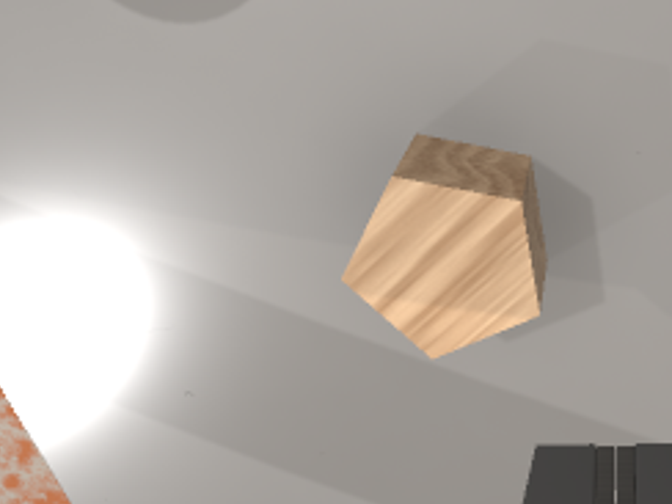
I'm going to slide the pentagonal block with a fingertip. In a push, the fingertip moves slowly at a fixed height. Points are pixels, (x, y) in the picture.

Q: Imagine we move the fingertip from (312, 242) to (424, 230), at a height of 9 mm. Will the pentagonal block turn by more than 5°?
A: No.
